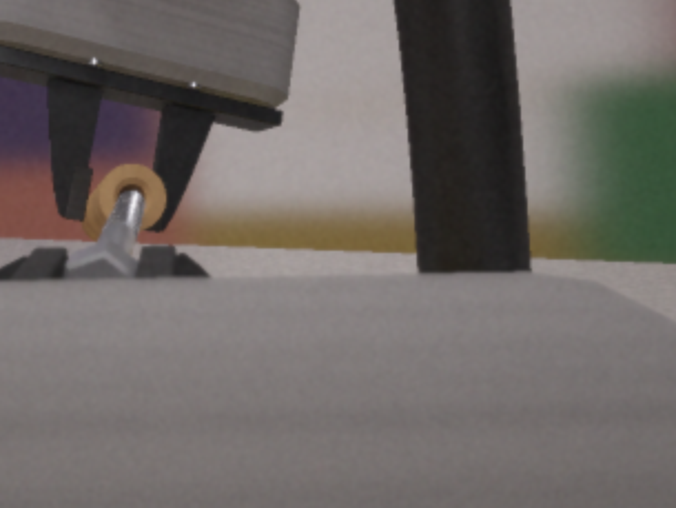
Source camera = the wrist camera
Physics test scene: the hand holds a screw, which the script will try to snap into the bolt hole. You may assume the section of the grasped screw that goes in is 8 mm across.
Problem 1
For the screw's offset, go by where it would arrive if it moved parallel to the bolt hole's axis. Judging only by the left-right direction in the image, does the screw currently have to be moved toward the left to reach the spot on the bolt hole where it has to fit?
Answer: No

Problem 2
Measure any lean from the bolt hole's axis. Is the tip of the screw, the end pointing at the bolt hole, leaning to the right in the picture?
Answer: Yes

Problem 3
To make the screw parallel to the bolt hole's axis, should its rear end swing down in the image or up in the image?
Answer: Up

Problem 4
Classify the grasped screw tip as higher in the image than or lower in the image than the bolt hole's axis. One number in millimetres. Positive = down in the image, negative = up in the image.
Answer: 4.1

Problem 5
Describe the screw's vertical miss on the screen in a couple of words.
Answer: Too far down
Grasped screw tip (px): (131, 204)
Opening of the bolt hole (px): (133, 196)
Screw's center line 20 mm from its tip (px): (122, 226)
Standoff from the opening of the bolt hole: 10.6 mm
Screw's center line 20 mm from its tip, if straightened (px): (149, 190)
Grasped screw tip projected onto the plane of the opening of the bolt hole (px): (123, 209)
